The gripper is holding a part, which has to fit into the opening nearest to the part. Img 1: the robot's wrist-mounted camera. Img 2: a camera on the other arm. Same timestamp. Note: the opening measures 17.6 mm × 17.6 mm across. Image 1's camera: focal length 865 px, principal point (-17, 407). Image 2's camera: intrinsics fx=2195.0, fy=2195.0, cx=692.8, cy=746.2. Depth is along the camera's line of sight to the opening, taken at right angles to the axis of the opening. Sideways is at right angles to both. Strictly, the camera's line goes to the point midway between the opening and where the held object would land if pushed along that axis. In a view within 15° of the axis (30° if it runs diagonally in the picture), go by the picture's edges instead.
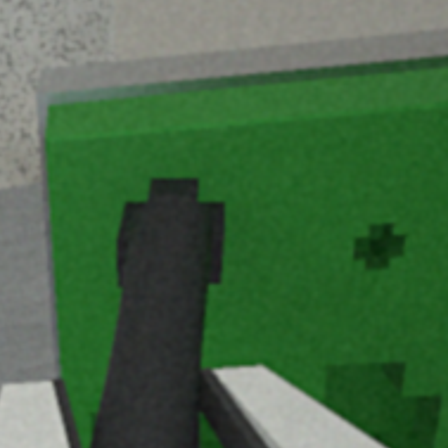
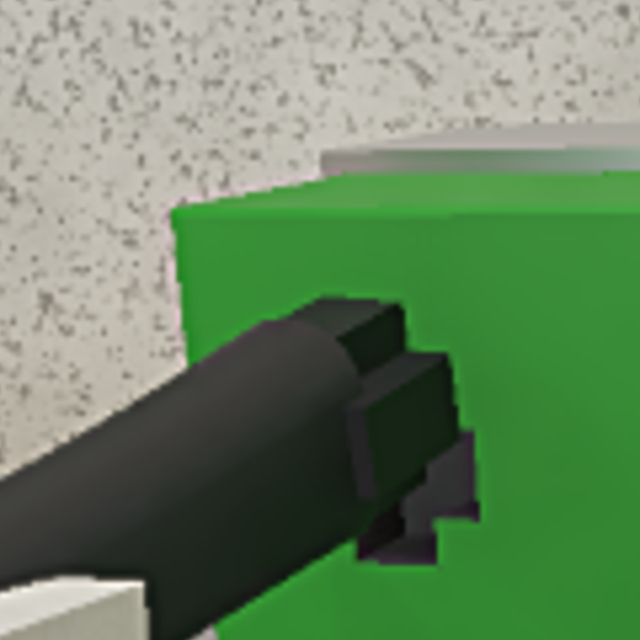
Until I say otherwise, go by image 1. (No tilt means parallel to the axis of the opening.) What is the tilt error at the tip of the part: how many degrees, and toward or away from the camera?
7° toward the camera

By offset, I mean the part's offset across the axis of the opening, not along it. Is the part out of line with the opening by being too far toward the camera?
Yes

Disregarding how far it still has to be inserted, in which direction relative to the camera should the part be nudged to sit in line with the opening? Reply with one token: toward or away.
away

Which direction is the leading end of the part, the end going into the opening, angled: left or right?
right

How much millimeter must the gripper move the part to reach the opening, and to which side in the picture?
3.9 mm to the left

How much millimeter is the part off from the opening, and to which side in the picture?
3.9 mm to the right
